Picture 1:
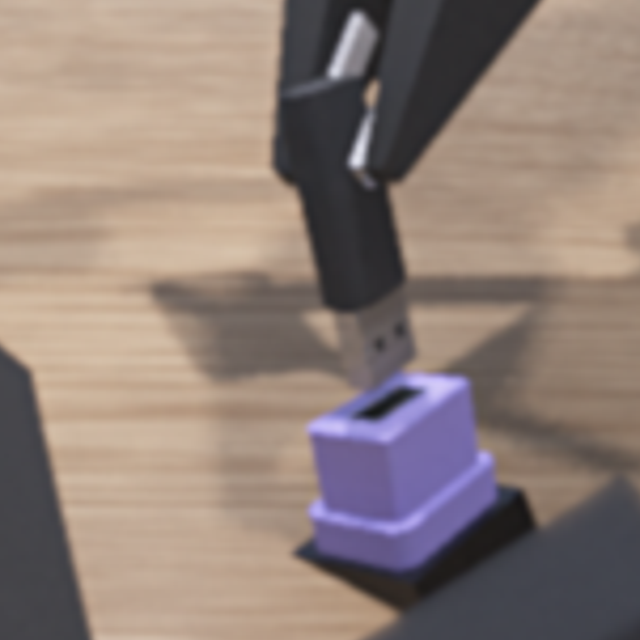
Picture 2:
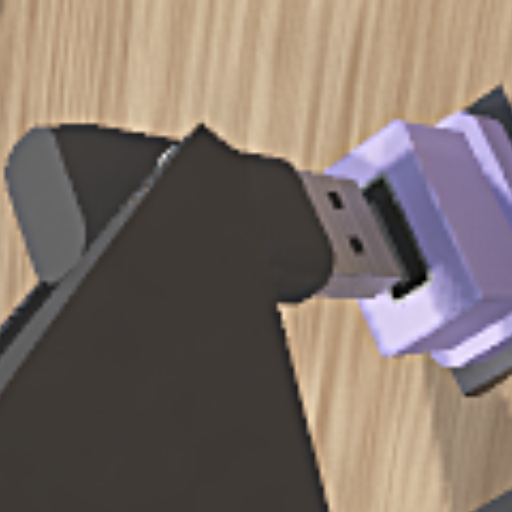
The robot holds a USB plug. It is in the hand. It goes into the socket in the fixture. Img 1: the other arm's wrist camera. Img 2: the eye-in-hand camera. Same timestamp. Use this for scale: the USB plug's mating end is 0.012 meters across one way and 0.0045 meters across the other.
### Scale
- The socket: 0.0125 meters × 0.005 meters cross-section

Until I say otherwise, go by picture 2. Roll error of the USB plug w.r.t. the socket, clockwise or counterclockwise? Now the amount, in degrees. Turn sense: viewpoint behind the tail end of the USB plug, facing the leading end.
3° counterclockwise
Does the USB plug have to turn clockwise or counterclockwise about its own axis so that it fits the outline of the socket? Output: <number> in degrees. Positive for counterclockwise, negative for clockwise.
-3
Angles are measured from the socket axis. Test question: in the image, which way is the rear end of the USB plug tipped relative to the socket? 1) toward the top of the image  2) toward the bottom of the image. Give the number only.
1
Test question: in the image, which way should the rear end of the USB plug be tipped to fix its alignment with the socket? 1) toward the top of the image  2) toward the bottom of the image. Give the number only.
2
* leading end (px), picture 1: x=384, y=373
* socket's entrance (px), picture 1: x=389, y=403
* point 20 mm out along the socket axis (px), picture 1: x=366, y=270
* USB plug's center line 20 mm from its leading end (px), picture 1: x=355, y=240
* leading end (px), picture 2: x=364, y=238
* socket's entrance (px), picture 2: x=389, y=238
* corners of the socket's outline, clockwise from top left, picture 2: x=349, y=199, x=383, y=175, x=430, y=280, x=395, y=302
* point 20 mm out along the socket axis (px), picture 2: x=265, y=235
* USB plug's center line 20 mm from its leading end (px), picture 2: x=233, y=224
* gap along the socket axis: 4.5 mm
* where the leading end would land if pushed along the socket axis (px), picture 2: x=389, y=239
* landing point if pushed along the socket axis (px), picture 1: x=389, y=403
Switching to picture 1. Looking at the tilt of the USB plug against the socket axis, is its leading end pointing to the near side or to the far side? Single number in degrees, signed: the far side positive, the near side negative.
1
